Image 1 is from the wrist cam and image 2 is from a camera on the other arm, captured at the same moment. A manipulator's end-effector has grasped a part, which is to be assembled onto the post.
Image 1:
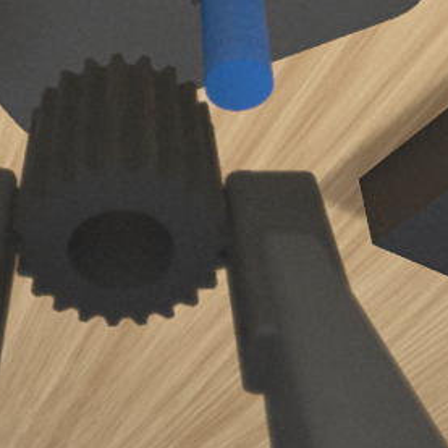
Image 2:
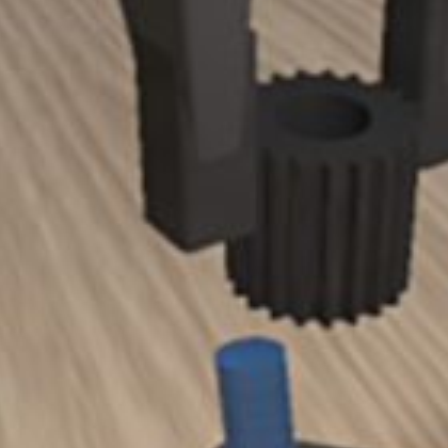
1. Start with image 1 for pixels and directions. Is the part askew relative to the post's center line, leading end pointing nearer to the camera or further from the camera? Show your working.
If it were straight, the part would be seen about 46° from end-on
It's seen about 33° from end-on
Its rear end leans 46 - 33 = 13° nearer to the camera, so its leading end points further from the camera
Final answer: further
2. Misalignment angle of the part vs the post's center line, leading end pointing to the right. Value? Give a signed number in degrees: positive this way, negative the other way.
-2
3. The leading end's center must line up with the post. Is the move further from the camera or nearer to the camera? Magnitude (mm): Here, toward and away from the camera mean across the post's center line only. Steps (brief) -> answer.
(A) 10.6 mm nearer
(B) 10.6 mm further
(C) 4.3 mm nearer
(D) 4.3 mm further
Image 1: leading end at [122, 136], post at [239, 86]
Image 2: leading end at [318, 273], post at [249, 352]
Let g be the gap along the axis, d the offset away from image 1's camera, and s the offset to the right in image 1
s ≈ -15.8 mm
In image 1 it looks 4.9 mm out along the axis: 0.68 g + 0.73 d + 0.08 s = 4.9
In image 2 it looks 9.5 mm out along the axis: 0.9 g + 0.36 d - 0.25 s = 9.5
Solving: g = 4.4 mm, d = 4.3 mm
Final answer: C
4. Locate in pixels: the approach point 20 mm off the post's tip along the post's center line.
[249, 202]
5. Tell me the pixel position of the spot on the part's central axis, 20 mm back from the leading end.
[121, 232]
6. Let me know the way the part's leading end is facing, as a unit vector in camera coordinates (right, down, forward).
[-0.03, -0.65, 0.76]
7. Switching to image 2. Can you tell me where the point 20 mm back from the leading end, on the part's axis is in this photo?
[322, 140]
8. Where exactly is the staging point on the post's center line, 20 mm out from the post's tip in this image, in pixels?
[232, 203]
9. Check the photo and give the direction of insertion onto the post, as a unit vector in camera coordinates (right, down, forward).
[0.04, 0.85, 0.52]
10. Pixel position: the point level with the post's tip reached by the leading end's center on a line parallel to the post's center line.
[320, 302]
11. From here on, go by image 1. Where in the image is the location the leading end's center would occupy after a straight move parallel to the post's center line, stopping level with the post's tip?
[123, 114]
